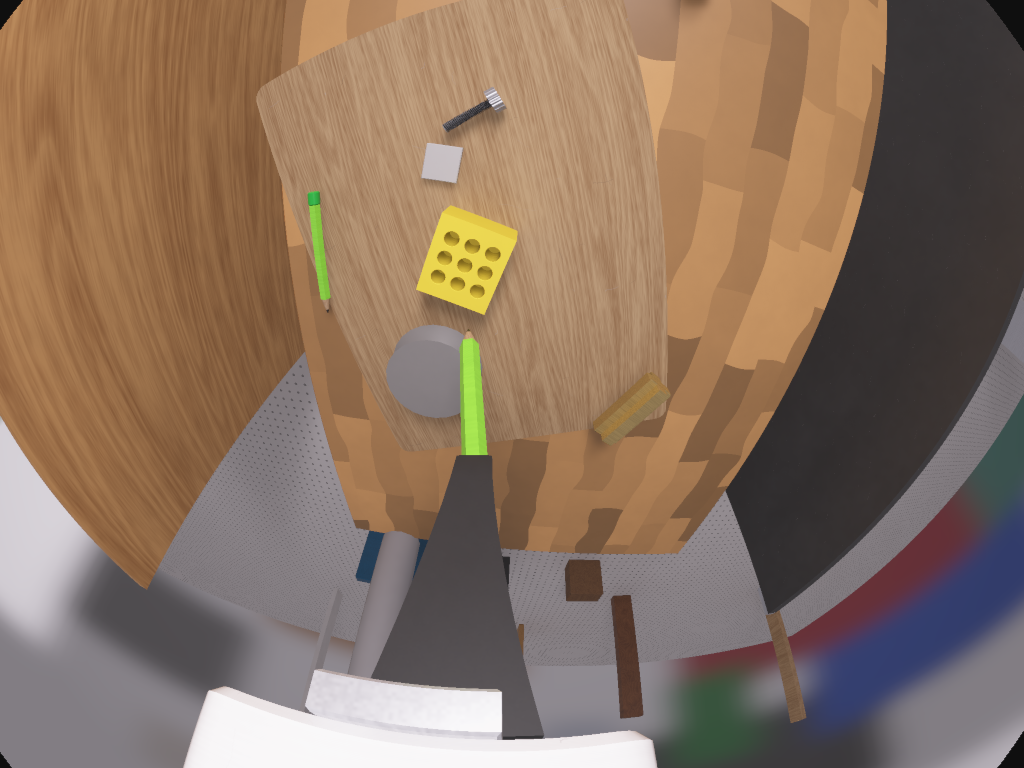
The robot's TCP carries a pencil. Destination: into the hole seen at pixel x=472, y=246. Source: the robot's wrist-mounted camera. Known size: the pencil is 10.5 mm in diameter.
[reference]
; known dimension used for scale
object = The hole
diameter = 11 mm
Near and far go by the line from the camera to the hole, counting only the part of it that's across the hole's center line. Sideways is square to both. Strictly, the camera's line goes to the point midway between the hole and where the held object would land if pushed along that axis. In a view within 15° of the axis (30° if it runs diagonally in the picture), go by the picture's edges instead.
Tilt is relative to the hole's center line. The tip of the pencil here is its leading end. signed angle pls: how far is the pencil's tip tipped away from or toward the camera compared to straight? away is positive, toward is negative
-3.7°

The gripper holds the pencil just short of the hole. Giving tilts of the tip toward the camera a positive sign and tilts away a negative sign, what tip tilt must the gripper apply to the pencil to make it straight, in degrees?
-3.7°

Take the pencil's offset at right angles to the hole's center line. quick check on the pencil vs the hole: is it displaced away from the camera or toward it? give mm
away from the camera, 25 mm

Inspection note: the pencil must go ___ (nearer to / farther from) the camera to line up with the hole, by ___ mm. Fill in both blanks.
Nearer to, 25 mm

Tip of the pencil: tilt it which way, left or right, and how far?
10.4° to the right

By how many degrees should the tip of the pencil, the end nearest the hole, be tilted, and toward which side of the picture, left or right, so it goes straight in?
10.4° to the right

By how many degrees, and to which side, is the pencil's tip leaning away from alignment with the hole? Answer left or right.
10.4 degrees, left

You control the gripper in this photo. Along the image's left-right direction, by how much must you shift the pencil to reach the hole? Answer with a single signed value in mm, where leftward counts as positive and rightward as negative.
+16 mm

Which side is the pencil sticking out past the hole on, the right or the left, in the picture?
right
